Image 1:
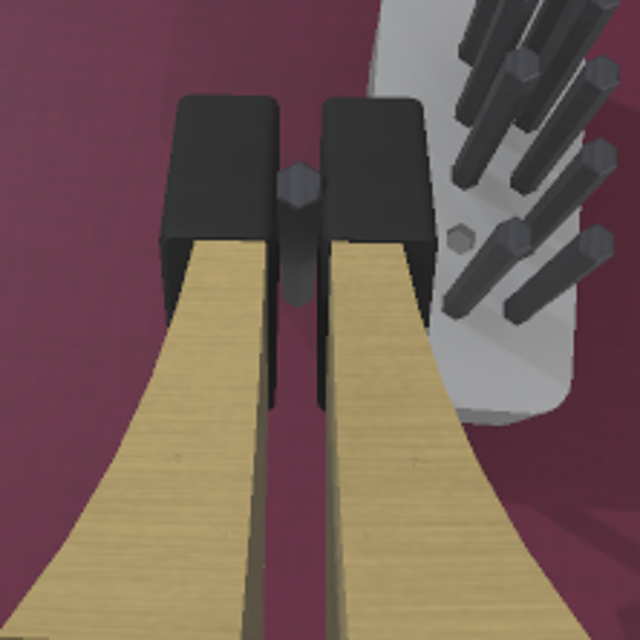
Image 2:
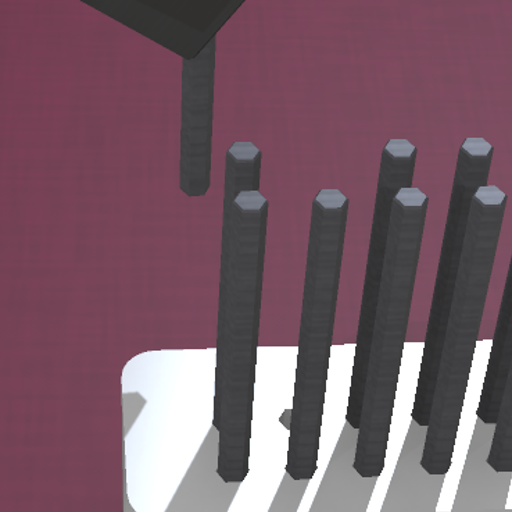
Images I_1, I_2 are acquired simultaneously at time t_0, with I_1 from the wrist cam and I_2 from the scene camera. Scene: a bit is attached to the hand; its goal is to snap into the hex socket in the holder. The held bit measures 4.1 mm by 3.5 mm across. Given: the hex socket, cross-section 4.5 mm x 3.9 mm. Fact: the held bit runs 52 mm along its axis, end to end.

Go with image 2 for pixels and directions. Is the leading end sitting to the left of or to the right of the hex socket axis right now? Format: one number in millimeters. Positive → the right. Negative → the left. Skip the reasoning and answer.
-15
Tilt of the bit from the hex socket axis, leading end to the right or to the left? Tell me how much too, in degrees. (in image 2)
0°
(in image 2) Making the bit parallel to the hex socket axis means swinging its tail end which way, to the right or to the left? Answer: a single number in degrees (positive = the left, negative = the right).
0
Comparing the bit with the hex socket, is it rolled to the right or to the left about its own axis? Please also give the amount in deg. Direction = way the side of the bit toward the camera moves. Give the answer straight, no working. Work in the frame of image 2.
4° right
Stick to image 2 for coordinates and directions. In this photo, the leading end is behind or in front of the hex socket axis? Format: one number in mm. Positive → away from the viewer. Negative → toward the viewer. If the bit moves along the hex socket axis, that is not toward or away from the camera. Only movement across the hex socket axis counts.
19
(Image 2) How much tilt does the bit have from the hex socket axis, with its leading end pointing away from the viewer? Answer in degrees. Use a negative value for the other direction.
0
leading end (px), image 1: [297, 291]
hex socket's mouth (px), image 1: [460, 239]
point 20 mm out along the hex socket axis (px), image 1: [482, 206]
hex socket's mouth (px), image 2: [294, 419]
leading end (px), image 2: [194, 188]
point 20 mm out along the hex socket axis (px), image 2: [305, 314]
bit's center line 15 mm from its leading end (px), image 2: [197, 98]
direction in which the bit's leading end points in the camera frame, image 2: [-0.06, 0.67, 0.74]
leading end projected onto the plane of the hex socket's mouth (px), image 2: [190, 309]
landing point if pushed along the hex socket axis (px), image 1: [297, 317]
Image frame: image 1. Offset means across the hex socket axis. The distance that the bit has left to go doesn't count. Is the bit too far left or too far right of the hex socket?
left
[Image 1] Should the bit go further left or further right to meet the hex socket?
right
